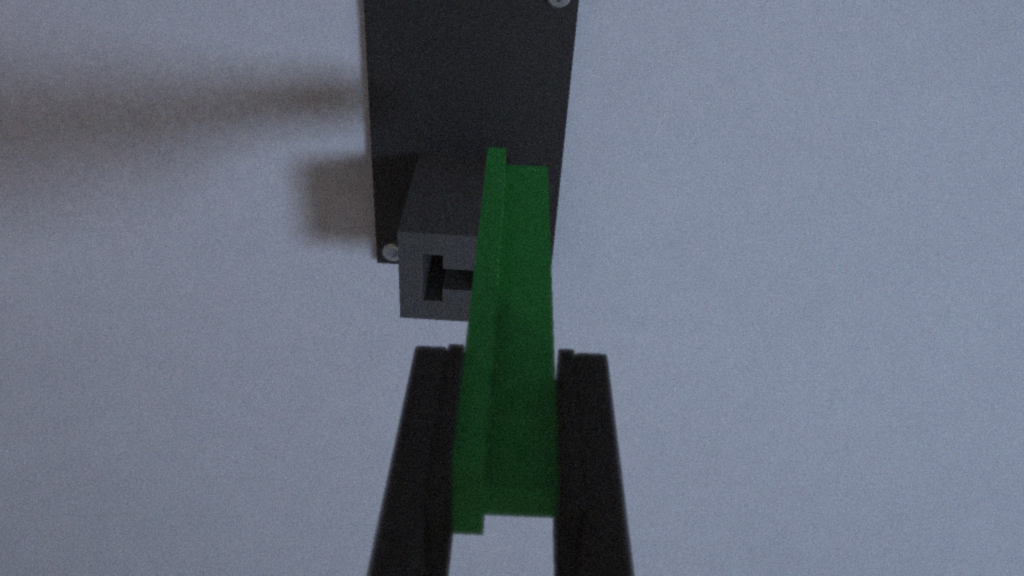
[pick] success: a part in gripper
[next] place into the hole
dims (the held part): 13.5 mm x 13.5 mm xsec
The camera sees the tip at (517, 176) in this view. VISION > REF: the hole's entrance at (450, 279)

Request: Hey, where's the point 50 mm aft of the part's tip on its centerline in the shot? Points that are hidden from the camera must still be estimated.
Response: (512, 306)
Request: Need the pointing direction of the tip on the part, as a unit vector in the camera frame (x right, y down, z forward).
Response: [0.02, -0.57, 0.82]
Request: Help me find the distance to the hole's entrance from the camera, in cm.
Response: 20.5 cm
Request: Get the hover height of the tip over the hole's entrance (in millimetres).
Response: 8.9 mm
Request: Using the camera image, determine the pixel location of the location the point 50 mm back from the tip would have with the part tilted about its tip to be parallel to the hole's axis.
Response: (510, 309)
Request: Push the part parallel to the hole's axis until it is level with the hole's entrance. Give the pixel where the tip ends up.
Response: (518, 158)
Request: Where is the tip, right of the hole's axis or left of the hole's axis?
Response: Right
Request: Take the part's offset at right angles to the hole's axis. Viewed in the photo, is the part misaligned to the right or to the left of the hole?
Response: Right
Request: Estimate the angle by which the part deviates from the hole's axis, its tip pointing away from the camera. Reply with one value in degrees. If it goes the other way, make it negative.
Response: 1
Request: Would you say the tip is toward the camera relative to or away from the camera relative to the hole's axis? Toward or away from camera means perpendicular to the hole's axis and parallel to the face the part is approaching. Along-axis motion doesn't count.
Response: Toward
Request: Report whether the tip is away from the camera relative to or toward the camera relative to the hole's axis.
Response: Toward
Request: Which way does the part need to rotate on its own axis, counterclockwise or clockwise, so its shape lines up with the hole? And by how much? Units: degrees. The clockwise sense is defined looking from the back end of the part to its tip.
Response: Clockwise, 1 degree
